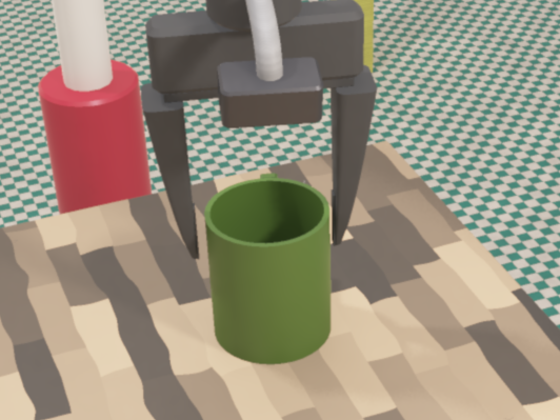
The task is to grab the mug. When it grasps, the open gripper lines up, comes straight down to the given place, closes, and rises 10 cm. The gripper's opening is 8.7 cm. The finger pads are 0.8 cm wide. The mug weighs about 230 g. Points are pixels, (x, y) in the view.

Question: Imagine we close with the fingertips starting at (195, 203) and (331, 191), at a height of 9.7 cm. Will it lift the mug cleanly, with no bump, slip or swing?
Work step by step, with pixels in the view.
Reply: Way in: clear.
Between the pads: nothing. They close 0.4 cm short of it.
Answer: No.
